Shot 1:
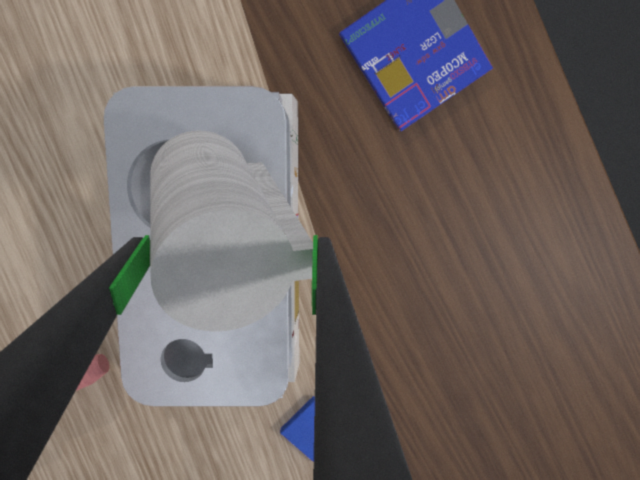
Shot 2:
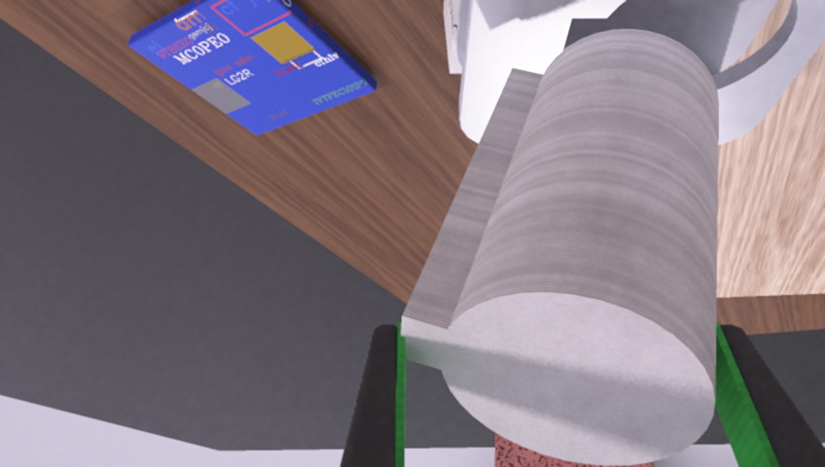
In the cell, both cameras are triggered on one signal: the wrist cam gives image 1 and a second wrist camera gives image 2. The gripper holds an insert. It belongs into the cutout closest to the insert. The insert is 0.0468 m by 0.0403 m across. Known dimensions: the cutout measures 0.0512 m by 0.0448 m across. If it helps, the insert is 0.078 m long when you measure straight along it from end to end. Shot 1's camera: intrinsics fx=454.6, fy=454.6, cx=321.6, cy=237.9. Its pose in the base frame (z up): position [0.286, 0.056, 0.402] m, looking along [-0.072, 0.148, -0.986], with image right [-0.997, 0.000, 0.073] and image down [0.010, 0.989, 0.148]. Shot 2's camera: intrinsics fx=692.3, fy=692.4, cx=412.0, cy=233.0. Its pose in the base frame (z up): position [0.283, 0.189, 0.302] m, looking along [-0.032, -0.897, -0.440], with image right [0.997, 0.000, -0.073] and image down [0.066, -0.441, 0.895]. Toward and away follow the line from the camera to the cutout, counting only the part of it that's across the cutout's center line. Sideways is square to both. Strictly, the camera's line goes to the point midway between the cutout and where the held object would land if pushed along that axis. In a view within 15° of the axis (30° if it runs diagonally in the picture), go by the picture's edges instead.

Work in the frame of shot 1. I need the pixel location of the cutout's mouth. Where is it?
[175, 188]
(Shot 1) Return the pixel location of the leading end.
[200, 177]
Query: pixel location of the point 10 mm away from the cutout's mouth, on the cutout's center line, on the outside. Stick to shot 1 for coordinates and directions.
[168, 189]
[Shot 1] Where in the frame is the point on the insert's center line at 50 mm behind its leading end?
[214, 230]
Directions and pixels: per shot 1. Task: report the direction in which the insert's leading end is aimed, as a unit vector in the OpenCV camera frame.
[-0.31, -0.46, 0.83]
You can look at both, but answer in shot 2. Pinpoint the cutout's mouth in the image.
[689, 41]
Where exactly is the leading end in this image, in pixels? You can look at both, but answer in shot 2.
[622, 112]
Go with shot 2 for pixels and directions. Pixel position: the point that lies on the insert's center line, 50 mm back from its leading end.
[593, 260]
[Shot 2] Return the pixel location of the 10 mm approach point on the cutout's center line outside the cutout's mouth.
[697, 75]
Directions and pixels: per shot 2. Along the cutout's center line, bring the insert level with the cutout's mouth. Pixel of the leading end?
[613, 56]
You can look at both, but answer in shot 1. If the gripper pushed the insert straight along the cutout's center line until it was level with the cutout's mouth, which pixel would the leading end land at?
[210, 176]
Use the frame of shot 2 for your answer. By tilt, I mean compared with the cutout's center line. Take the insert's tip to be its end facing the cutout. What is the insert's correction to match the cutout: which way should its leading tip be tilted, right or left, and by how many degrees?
Left, 9 degrees
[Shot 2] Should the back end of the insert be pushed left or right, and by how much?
Right, 9°
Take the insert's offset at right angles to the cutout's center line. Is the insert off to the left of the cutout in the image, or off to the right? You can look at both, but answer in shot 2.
It's off to the left.
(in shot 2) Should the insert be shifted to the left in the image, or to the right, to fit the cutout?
It should be shifted to the right.
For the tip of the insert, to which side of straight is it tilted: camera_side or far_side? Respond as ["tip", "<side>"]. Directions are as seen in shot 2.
["tip", "far_side"]
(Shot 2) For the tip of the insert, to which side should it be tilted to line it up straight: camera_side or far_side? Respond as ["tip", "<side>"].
["tip", "camera_side"]
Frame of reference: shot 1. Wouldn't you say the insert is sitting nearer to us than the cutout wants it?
Yes
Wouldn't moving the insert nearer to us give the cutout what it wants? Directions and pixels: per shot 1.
No
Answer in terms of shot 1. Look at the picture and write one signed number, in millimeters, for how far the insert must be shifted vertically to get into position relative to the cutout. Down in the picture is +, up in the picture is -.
+3.8 mm
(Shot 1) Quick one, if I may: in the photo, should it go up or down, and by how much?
Down, 3.8 mm
